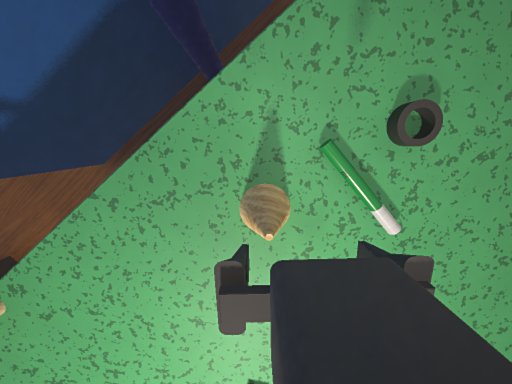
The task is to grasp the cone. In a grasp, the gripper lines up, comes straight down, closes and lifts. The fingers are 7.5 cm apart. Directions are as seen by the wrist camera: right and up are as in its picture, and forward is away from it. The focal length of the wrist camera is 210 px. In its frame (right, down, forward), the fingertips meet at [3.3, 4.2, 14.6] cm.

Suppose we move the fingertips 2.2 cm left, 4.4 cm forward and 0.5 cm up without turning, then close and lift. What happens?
It's held firmly, and lifts cleanly.

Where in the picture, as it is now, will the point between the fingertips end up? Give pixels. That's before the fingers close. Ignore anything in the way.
[268, 233]

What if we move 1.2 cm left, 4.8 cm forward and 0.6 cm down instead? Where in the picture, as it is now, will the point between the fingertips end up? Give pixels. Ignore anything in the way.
[278, 244]

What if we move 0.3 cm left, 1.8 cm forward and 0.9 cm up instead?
[293, 234]

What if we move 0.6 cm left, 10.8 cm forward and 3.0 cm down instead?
[278, 252]

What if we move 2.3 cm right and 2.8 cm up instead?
[336, 213]
